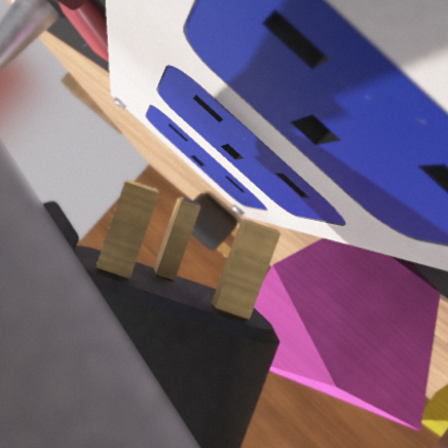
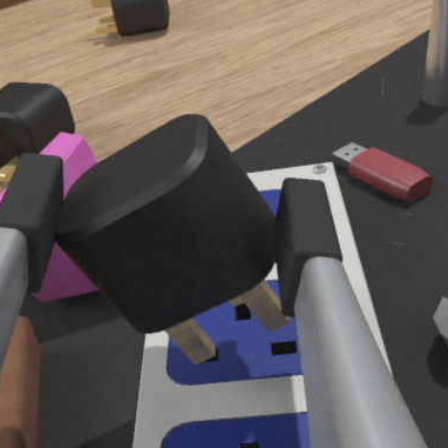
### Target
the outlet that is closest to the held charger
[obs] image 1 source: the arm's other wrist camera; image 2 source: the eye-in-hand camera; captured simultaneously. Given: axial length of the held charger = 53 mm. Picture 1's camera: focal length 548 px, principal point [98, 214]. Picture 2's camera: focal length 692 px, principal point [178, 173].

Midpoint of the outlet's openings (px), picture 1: [239, 150]
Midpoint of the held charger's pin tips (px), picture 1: [194, 201]
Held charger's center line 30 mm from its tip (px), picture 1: [144, 345]
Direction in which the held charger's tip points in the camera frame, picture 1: [0.32, -0.94, -0.08]
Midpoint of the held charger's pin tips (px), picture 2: [240, 314]
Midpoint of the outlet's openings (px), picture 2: [243, 327]
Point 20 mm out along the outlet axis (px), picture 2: [233, 275]
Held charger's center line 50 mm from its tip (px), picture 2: [132, 179]
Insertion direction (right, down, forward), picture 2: [0.18, 0.84, 0.51]
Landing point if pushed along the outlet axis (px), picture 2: [248, 353]
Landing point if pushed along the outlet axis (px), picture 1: [247, 143]
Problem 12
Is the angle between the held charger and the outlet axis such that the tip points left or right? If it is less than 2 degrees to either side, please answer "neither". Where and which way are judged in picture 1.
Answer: Left
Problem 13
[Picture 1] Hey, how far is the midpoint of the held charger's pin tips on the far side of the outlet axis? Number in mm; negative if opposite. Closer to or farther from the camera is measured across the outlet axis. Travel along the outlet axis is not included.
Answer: -10.4
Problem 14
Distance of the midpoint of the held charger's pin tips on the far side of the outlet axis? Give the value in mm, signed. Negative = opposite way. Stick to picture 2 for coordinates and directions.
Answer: -10.4
